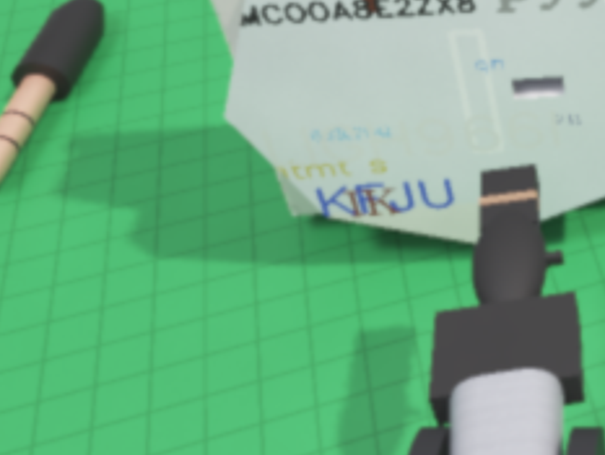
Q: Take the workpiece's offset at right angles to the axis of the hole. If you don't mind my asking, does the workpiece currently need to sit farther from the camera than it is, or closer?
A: farther
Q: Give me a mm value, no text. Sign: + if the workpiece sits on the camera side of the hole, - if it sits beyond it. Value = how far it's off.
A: 1.0
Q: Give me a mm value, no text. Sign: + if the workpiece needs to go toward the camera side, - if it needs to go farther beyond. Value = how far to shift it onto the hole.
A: -1.0
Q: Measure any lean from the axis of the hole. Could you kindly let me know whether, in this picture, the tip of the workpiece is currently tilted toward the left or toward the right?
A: The tip is tilted toward the left.
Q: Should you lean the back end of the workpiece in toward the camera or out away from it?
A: away
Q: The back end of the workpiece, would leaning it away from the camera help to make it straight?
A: Yes
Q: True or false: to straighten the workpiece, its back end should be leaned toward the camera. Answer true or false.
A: false
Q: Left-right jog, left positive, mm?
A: -3.6 mm
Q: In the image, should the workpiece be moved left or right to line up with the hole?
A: Right
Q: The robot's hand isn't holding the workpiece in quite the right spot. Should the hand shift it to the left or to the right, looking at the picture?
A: It should shift it to the right.
